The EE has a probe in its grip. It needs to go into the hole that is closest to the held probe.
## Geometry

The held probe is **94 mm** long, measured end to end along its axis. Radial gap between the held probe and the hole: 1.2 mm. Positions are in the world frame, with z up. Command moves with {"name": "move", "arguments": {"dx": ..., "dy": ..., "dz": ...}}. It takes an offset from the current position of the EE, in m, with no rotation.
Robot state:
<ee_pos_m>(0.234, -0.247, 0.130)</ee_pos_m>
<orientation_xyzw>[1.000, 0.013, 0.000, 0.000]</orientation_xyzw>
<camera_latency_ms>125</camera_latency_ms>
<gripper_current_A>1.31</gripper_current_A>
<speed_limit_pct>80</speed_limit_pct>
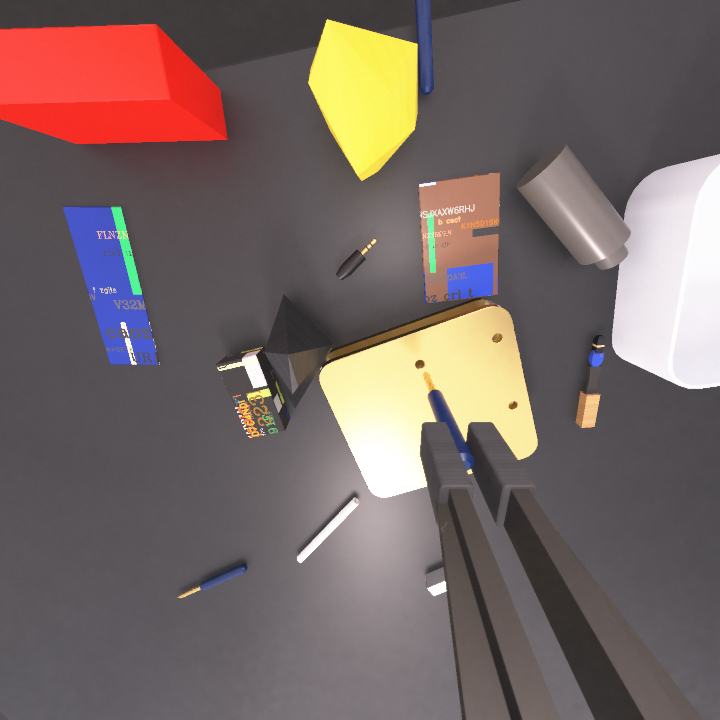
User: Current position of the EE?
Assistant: (0.234, -0.247, 0.130)
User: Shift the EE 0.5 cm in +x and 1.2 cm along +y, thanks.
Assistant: {"name": "move", "arguments": {"dx": 0.005, "dy": 0.012, "dz": 0.000}}
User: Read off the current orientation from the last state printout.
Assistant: [1.000, 0.013, 0.000, 0.000]
